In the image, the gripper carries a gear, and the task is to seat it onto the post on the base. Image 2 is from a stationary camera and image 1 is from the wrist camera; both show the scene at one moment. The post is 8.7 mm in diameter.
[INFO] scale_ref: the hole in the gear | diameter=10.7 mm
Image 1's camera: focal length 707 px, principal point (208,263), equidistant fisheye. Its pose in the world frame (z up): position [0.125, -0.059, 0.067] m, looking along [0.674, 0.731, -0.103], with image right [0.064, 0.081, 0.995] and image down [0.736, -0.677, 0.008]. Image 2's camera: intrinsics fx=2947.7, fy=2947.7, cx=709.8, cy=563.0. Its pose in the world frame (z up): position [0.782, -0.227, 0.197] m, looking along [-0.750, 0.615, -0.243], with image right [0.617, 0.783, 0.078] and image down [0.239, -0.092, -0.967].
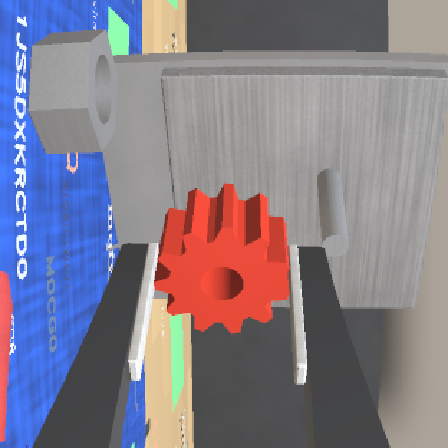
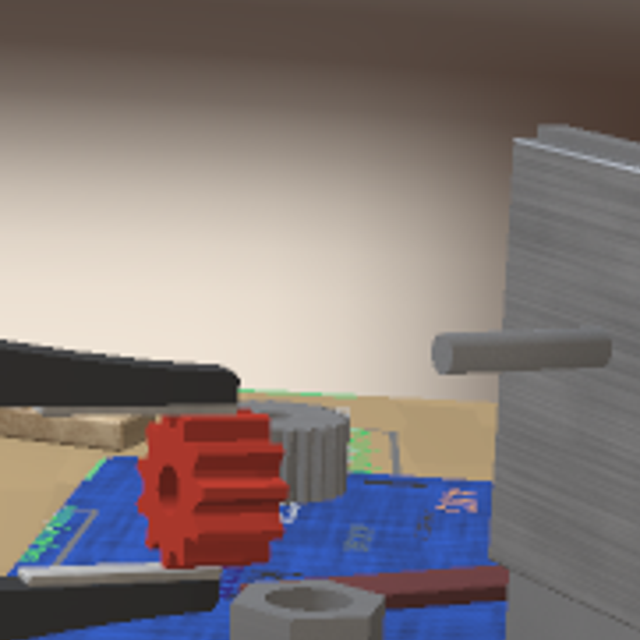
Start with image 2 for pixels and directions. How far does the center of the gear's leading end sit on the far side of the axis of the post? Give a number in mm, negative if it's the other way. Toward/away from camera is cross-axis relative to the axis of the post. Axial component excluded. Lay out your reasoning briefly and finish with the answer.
Image 2: leading end at (253,487), post at (441,354)
Image 1: leading end at (224,237), post at (335,246)
Let g be the gap along the axis, d the offset away from image 2's camera, and s the offset downward in image 2
s ≈ 25.8 mm
In image 2 it looks 41.3 mm out along the axis: 0.87 g + 0.5 d - 0.01 s = 41.3
In image 1 it looks -5.0 mm out along the axis: 0.62 g - 0.78 d + 0.09 s = -5.0
Solving: g = 29.1 mm, d = 32.5 mm
=> 32.5
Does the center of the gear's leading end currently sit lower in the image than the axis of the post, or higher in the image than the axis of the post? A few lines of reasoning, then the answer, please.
Leading end at (253,487), post at (441,354)
Gap along the axis ≈ 29.2 mm
Pushed straight on, it lands at (374,479)
Its miss has a component of 120.9 px down in the image
Scale that way ≈ 4.68 px/mm
Offset = 120.9 / 4.68 = 25.8 mm
=> lower
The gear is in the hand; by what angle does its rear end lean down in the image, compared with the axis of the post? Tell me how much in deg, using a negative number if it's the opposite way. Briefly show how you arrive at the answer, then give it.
Leading end at (253,487)
10 mm back along its center line: (210,488)
If it were straight, that would be at (210,490)
The difference has a component of 2.1 px up in the image
At about 4.74 px/mm, that's 2.1 / 4.74 = 0.4 mm
Its rear end leans asin(0.4 / 10) = 2° that way, so its leading end points down in the image
=> -2
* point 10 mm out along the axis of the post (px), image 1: (337,266)
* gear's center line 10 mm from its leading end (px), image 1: (223,260)
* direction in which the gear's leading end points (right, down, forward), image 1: [0.05, -0.62, 0.79]
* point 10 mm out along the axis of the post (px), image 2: (399,356)
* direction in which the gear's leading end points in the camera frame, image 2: [0.83, -0.03, 0.56]
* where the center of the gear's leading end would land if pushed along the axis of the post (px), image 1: (230,178)
